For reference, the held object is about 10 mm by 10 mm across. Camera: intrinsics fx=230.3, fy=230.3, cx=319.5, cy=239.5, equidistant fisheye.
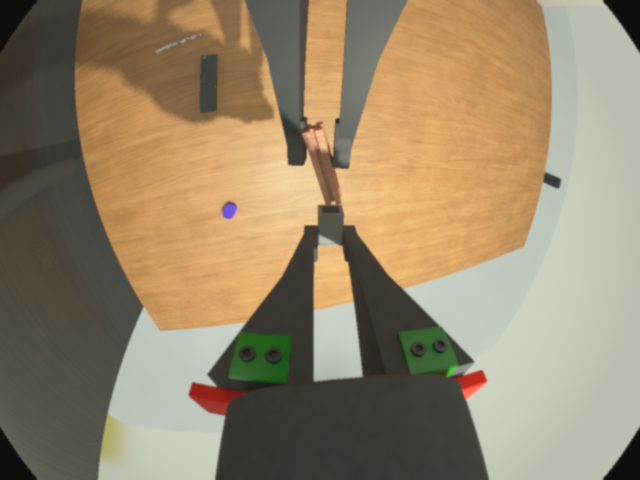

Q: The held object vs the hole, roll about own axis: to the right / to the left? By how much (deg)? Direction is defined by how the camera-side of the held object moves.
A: Hard to tell from this view: somewhere between 20° left and 10° right. A closer look or another angle would help.

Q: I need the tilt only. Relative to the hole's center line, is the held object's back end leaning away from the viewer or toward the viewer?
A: Toward

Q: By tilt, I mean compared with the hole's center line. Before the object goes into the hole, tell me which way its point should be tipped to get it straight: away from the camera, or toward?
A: Toward

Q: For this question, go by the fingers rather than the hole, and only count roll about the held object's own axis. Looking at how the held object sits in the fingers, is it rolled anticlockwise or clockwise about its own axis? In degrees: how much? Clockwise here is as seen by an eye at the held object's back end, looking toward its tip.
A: Can't tell exactly from this view: somewhere between 2° clockwise and 28° anticlockwise. I'd look again from closer, or from another side.

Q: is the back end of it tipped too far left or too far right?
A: left

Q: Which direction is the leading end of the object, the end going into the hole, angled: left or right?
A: right

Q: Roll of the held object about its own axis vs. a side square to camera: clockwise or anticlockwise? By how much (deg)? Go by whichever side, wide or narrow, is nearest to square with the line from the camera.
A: Unclear from this view: probably between 37° clockwise and 6° clockwise. I'd look again from closer, or from another side.
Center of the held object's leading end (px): [333, 199]
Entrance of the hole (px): [330, 209]
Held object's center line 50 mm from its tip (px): [313, 129]
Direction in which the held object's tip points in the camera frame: [0.24, 0.58, 0.78]
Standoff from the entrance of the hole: 6.9 mm
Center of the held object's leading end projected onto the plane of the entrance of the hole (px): [333, 209]
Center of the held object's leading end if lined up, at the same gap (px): [330, 199]
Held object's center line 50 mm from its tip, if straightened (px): [336, 119]
